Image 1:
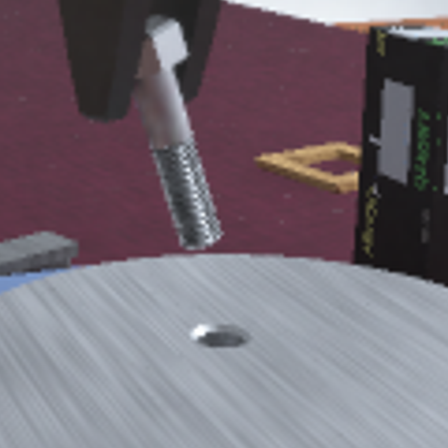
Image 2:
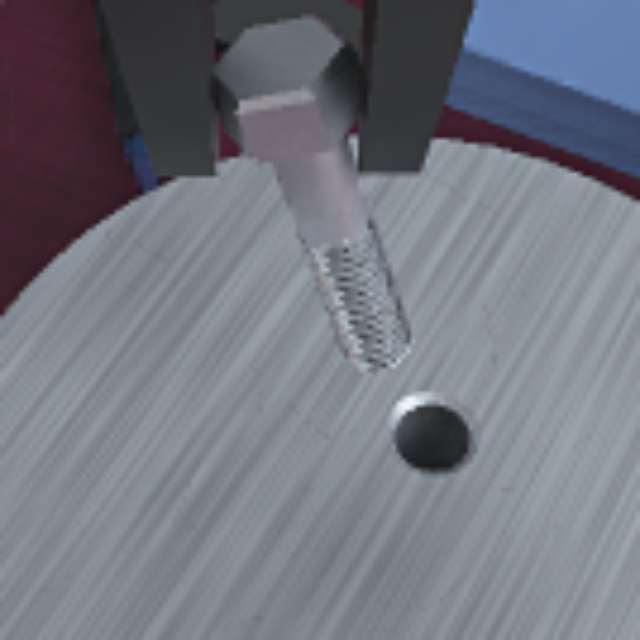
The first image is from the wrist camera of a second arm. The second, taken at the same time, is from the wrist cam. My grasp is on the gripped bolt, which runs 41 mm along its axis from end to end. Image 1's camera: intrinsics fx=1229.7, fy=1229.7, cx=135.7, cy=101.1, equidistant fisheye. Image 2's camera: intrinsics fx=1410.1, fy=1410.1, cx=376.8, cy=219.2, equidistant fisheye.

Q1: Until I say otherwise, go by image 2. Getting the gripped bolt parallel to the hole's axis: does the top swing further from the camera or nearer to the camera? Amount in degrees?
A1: Nearer, 8°
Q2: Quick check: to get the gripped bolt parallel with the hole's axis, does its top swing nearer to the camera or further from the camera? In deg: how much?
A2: Nearer, 8°
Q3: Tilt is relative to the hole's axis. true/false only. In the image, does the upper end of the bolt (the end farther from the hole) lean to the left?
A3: true
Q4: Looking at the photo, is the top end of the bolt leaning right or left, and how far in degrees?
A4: Left, 17°
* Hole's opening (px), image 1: (220, 335)
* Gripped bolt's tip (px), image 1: (201, 239)
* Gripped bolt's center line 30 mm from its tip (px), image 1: (154, 86)
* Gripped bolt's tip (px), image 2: (378, 346)
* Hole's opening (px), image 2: (433, 433)
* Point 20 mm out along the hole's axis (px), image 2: (447, 350)
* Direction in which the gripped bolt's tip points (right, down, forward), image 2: [0.23, 0.70, 0.68]
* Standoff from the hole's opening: 21.4 mm
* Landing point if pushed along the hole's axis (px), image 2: (369, 435)
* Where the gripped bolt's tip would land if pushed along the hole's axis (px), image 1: (197, 348)
